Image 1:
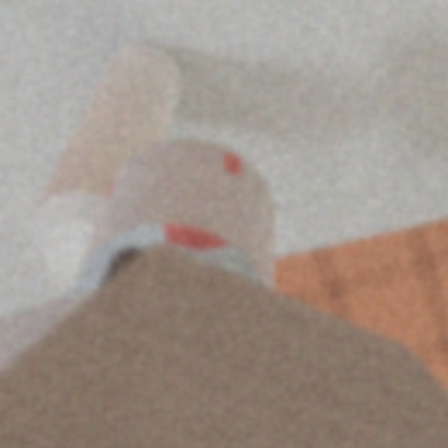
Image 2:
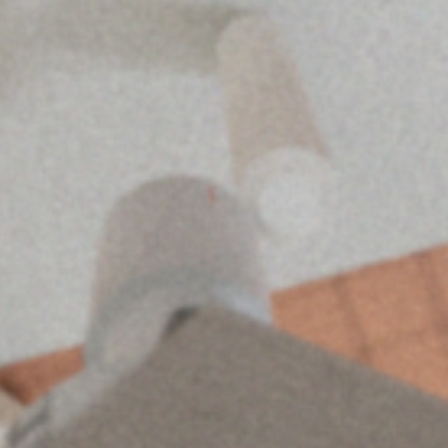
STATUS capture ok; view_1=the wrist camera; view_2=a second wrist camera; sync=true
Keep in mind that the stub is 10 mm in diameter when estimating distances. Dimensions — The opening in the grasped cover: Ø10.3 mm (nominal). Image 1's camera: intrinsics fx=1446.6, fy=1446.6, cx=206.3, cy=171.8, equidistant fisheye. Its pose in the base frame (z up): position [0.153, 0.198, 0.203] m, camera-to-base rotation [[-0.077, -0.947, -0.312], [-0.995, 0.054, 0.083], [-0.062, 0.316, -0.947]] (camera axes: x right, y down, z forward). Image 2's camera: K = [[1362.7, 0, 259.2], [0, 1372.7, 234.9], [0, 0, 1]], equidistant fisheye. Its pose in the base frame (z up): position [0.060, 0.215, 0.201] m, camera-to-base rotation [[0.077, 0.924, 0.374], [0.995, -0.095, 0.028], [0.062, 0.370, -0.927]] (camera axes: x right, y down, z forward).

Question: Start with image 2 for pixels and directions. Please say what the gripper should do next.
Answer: Move the grasped cover 11.0 mm right and 2.6 mm towards the camera. Then guide it straight on.
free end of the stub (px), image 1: [75, 249]
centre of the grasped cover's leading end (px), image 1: [189, 219]
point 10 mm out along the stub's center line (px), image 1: [58, 292]
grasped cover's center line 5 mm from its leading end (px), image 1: [185, 239]
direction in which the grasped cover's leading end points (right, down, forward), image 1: [0.06, -0.32, 0.95]
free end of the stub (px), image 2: [290, 205]
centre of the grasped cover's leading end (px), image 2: [178, 252]
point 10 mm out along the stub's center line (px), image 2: [300, 245]
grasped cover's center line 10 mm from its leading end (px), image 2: [179, 296]
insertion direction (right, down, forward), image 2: [-0.06, -0.37, 0.93]
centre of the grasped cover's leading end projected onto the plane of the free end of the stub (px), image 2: [178, 245]
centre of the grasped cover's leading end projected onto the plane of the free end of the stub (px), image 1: [191, 213]
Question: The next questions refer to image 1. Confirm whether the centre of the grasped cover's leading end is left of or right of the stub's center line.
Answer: right
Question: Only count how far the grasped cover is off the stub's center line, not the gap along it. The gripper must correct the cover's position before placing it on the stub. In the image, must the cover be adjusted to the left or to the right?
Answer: To the left
